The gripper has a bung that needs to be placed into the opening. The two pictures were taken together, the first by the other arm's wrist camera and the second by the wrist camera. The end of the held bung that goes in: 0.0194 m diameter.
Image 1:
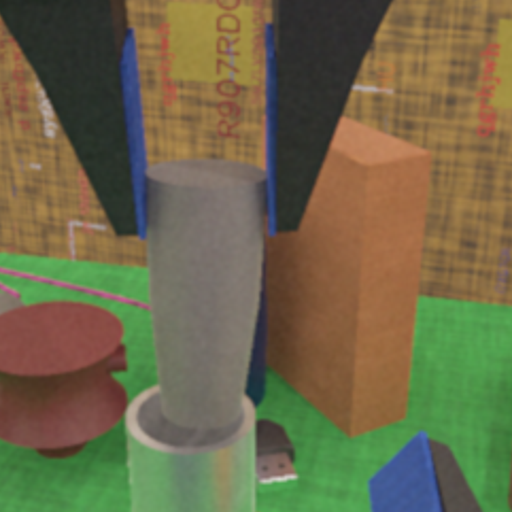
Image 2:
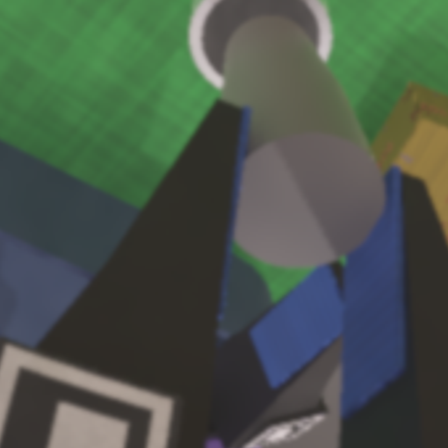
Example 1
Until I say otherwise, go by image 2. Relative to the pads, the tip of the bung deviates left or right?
Left
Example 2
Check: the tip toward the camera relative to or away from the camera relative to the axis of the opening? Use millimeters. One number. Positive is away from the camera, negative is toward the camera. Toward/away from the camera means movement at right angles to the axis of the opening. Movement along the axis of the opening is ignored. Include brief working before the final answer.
Image 2: tip at [268, 55], opening at [260, 39]
Image 1: tip at [201, 408], opening at [190, 414]
Let g be the gap along the axis, d the offset away from image 2's camera, and s the offset to the right in image 2
s ≈ 1.2 mm
In image 2 it looks 2.8 mm out along the axis: 0.47 g + 0.88 d - 0.01 s = 2.8
In image 1 it looks 0.9 mm out along the axis: 0.82 g - 0.52 d + 0.24 s = 0.9
Solving: g = 2.1 mm, d = 2.1 mm
Answer: +2.1
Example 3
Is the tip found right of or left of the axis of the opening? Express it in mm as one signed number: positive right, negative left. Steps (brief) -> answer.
Tip at [268, 55], opening at [260, 39]
Gap along the axis ≈ 2.1 mm
Pushed straight in, it lands at [268, 49]
Its miss has a component of 7.3 px right
Scale that way ≈ 5.86 px/mm
Offset = 7.3 / 5.86 = 1.2 mm
Answer: +1.2
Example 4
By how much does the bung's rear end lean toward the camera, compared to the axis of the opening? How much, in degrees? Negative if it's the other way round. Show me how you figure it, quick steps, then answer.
Tip at [268, 55]
30 mm back along its center line: [290, 145]
If it were straight, that would be at [274, 159]
The difference has a component of 12.8 px toward the camera
At about 5.8 px/mm, that's 12.8 / 5.8 = 2.2 mm
Its rear end leans asin(2.2 / 30) = 4° that way, so its tip points away from the camera
Answer: +4
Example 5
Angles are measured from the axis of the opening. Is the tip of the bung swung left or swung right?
It's swung left.
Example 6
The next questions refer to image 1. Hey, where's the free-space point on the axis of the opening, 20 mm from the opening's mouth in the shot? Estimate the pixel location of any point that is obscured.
[188, 320]
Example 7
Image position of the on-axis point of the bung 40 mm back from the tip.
[206, 199]
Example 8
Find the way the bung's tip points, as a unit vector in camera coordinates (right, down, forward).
[-0.02, 0.94, 0.33]
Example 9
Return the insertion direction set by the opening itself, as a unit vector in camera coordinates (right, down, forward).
[0.01, 0.90, 0.43]
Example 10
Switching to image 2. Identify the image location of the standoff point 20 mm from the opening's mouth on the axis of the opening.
[263, 101]
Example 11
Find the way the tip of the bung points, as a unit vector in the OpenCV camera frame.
[-0.15, -0.42, 0.90]
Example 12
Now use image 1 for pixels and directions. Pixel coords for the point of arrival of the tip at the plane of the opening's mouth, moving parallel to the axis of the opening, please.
[201, 418]
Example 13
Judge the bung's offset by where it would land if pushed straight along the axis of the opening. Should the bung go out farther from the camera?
Yes
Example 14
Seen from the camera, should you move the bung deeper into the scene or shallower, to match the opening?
Deeper
